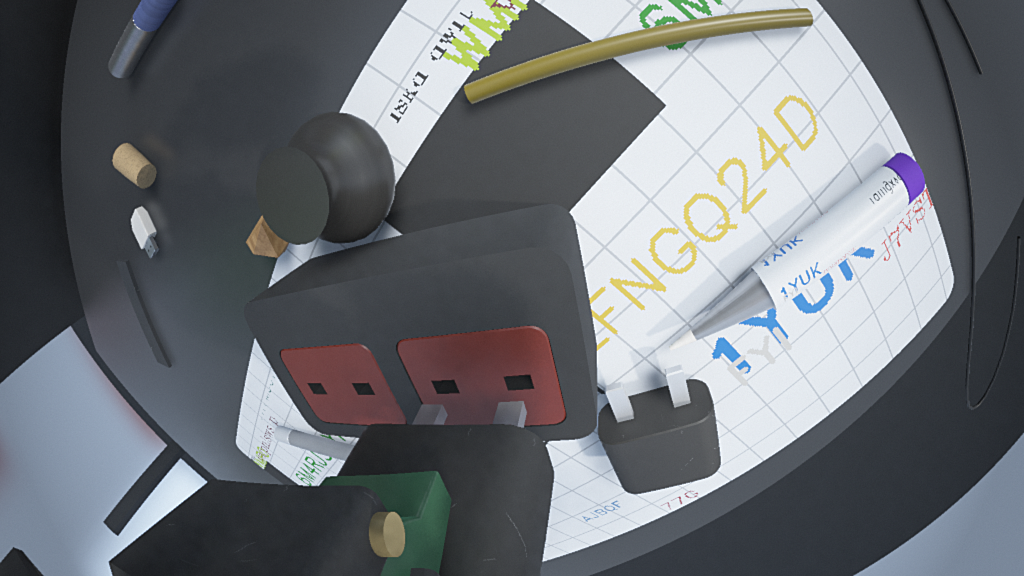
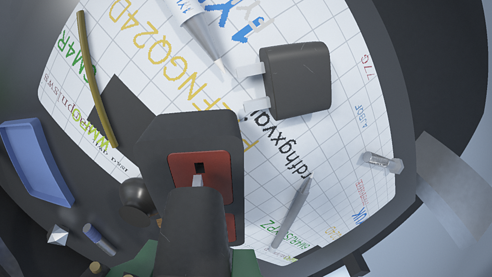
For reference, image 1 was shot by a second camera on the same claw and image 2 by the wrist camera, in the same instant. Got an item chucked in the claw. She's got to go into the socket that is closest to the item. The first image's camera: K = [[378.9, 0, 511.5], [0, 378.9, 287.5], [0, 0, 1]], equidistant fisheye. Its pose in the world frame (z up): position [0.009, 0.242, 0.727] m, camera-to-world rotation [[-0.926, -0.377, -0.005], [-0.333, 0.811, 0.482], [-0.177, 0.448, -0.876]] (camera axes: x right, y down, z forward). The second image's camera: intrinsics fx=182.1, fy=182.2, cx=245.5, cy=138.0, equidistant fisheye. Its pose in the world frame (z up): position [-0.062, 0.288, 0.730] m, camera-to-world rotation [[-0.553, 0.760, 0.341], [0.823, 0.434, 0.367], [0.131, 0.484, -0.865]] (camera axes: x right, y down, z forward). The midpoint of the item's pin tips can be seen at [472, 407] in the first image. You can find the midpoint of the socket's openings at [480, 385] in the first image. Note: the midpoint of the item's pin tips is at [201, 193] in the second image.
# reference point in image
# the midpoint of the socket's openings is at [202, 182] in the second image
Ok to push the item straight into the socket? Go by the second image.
Yes. It's lined up and straight, so push it straight in.

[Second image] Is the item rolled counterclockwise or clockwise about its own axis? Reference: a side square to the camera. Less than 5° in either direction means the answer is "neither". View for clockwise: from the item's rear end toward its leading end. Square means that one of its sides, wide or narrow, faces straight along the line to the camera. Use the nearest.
Counterclockwise
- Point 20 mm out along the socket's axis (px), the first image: [460, 438]
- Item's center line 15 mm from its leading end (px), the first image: [456, 451]
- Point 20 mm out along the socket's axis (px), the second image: [200, 209]
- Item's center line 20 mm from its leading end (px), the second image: [200, 223]
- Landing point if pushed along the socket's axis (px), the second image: [202, 182]
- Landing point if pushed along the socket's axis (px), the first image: [480, 385]
